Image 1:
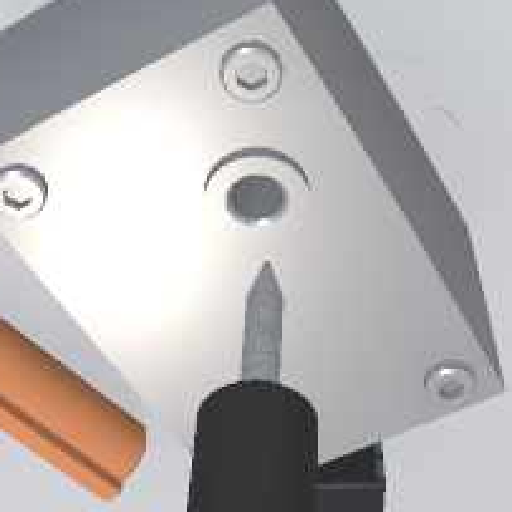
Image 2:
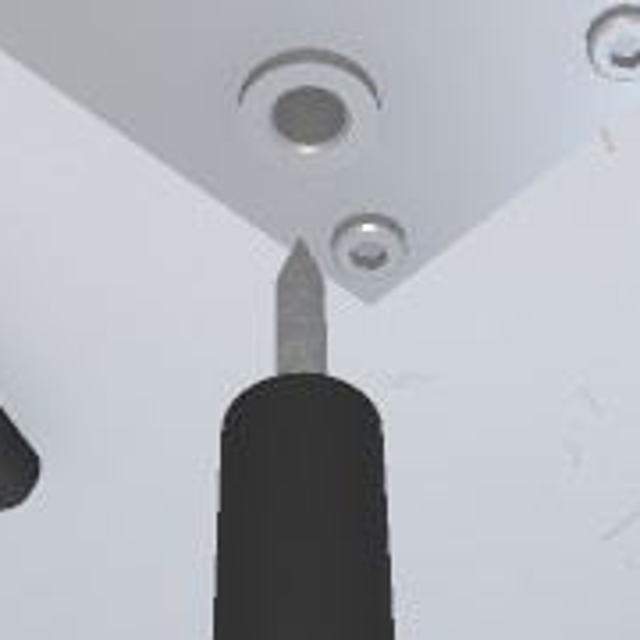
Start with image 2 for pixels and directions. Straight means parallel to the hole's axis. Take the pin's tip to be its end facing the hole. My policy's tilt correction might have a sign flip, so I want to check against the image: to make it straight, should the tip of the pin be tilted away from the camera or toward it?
The tip should be tilted toward the camera.
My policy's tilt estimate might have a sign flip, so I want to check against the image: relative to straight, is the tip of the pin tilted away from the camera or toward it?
The tip is tilted away from the camera.
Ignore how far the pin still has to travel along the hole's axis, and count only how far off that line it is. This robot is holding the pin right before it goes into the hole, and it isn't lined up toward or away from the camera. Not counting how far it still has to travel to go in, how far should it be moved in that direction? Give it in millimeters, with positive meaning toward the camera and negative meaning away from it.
+1.5 mm
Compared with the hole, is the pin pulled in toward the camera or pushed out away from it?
Pushed out
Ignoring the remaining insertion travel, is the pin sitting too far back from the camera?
Yes.
